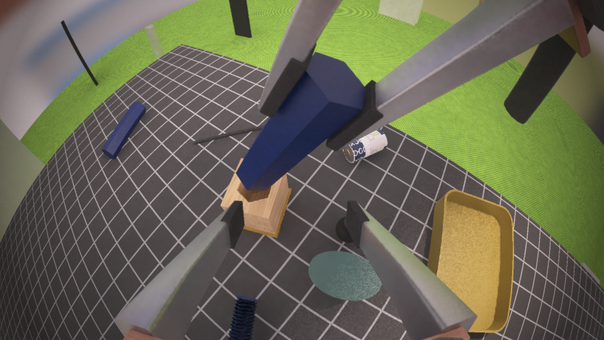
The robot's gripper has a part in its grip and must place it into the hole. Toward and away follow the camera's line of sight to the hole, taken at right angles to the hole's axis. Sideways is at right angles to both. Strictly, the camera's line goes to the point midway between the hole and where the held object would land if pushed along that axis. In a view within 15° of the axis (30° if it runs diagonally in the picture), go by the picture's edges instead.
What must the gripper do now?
Swing the part's upper end 22.5° to the left and 19.4° away from the viewer, pivoting on its leading end. Turn it 4.1° anticlockwise, as seen from its upper end. Shift the part 3.4 mm to the left and 7.6 mm away from the viewer. Then guide it straight in.
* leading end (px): (255, 173)
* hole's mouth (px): (255, 185)
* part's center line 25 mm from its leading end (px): (266, 160)
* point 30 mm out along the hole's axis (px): (248, 166)
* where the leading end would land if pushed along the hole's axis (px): (261, 191)
